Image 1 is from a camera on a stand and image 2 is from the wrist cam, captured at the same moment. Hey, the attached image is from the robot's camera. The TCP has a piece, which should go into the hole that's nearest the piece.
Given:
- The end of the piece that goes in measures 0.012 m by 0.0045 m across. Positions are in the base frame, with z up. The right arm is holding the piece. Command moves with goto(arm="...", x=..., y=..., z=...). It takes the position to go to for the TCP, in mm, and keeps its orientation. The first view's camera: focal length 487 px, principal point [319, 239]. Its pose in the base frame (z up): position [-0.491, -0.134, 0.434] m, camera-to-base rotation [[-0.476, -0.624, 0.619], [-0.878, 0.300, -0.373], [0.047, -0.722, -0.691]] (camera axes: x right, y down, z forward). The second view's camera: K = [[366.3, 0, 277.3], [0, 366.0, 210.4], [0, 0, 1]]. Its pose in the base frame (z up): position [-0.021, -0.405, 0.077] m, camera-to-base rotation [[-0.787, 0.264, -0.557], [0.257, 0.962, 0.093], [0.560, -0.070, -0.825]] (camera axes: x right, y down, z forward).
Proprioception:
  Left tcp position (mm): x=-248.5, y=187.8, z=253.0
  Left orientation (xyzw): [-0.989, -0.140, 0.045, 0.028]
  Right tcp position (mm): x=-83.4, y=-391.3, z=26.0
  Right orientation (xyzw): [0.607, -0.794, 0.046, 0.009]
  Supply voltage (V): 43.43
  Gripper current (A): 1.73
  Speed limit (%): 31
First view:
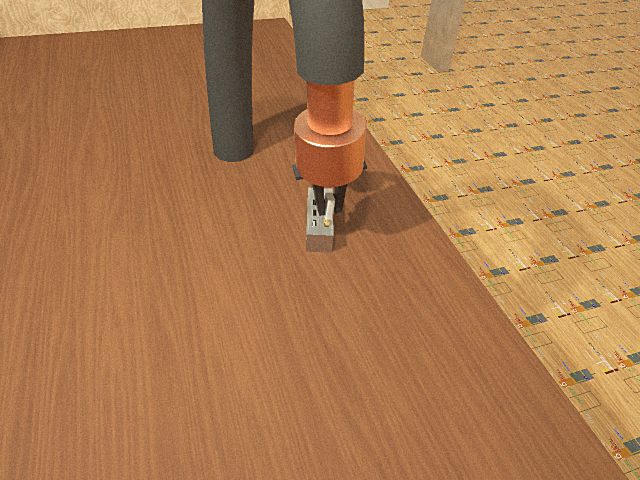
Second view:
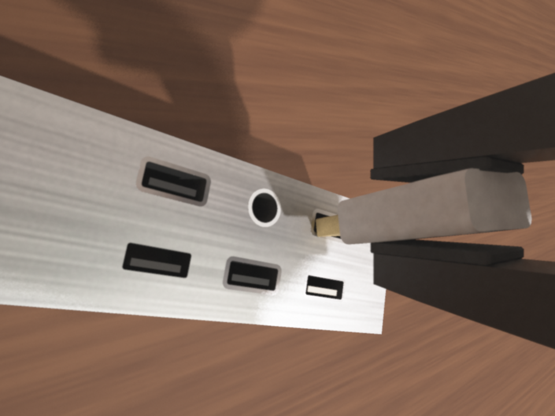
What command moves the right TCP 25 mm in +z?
goto(arm="right", x=-83.4, y=-391.3, z=51.0)
